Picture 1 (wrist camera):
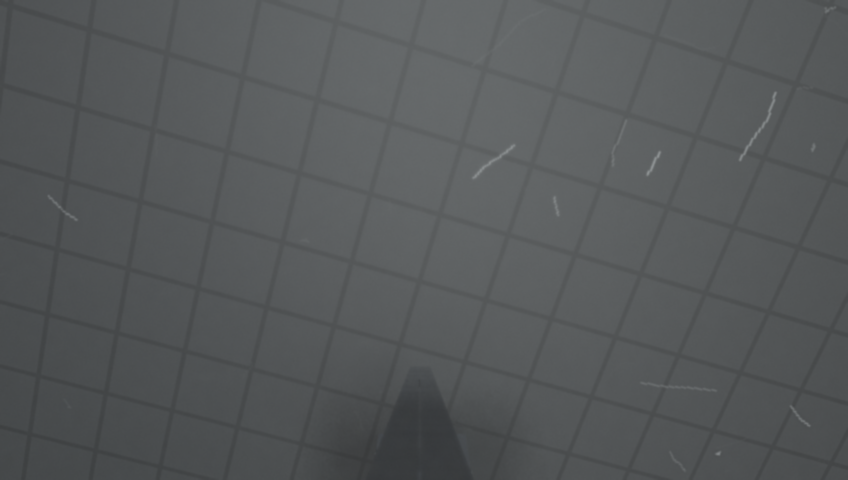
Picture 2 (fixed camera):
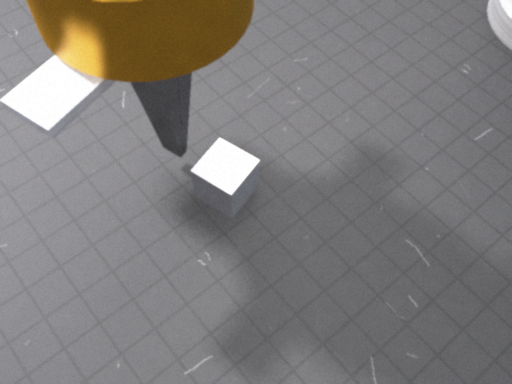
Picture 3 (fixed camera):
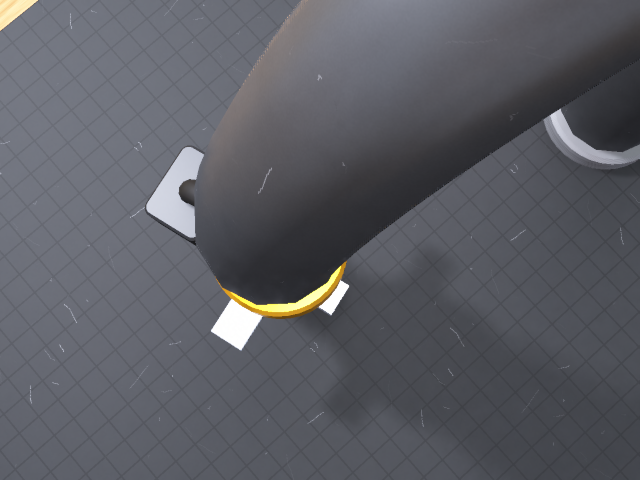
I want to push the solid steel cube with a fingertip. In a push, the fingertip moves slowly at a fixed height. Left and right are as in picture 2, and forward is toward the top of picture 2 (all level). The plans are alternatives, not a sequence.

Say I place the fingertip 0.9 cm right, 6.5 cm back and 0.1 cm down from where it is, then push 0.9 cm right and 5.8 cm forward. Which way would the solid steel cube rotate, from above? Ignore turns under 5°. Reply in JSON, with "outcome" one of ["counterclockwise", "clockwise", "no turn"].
{"outcome": "clockwise"}

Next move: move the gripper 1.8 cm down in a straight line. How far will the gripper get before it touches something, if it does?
About 1.2 cm

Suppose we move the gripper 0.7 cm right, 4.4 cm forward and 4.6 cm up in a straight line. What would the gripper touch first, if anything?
Nothing

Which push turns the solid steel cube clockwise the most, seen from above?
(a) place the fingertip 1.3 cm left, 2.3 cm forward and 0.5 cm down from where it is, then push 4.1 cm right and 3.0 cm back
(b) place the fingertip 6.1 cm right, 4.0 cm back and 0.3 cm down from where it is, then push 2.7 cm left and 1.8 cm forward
(a)

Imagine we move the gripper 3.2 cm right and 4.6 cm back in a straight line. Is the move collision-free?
No

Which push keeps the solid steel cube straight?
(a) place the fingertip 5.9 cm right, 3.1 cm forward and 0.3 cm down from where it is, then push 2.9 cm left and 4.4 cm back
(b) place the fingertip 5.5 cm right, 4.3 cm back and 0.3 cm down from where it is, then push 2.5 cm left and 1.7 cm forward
(a)
